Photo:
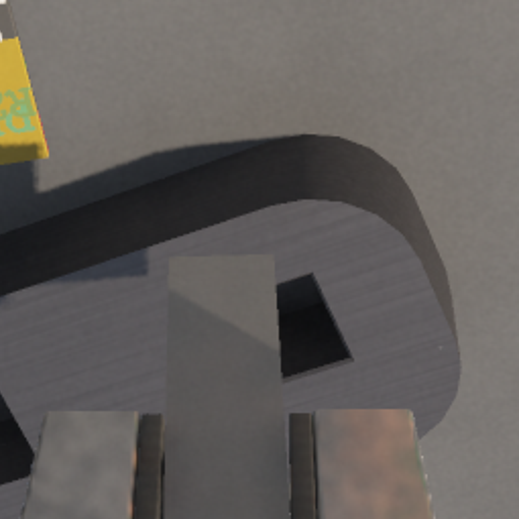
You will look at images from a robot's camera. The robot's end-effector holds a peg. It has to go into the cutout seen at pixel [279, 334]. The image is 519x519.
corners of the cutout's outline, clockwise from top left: [209, 308], [310, 275], [350, 359], [249, 390]
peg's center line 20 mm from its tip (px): [225, 419]
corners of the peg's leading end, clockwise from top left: [168, 255], [273, 252], [275, 339], [173, 342]
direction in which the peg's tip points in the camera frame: [0.08, -0.48, 0.87]
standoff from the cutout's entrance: 14.1 mm
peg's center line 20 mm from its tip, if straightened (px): [218, 422]

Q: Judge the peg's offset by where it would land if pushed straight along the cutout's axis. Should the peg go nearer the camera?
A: No

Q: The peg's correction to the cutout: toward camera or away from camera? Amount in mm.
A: Away from camera, 14.0 mm.

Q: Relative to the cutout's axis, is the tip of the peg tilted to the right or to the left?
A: left

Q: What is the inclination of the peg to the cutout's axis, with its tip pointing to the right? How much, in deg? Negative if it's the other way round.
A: -2

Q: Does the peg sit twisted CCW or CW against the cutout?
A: It sits twisted 21° CW.

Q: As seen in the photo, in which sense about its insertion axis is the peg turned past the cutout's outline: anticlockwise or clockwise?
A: clockwise
